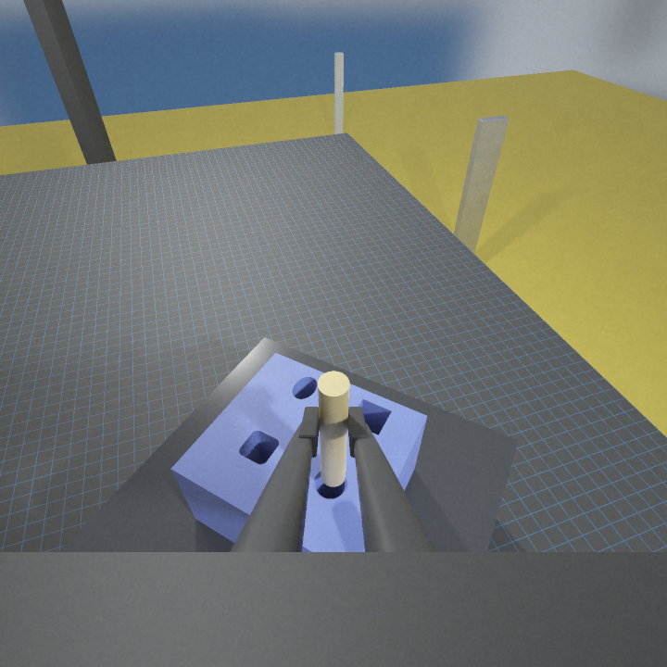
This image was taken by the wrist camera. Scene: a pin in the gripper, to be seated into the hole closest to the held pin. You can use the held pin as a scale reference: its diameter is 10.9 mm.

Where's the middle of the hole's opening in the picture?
(330, 483)

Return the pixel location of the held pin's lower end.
(333, 475)

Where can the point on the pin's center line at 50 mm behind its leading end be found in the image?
(333, 410)

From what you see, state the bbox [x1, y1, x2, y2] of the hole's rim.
[315, 470, 345, 497]

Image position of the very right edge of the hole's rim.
(345, 483)

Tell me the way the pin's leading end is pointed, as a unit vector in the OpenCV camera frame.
[0.00, 0.70, 0.71]

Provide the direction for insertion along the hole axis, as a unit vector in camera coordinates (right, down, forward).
[0.00, 0.73, 0.68]

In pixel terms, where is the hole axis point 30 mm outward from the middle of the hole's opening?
(330, 447)

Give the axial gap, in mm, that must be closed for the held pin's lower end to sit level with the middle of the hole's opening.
7 mm

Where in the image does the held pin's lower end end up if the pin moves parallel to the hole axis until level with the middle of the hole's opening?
(333, 483)

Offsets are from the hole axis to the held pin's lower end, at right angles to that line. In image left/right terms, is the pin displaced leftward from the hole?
No

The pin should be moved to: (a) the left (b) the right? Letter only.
a

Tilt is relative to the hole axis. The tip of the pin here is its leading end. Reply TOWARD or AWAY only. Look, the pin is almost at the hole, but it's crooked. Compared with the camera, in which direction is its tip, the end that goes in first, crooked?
AWAY

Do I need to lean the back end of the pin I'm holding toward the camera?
No.

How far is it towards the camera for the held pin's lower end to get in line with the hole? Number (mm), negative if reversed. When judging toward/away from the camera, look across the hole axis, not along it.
0
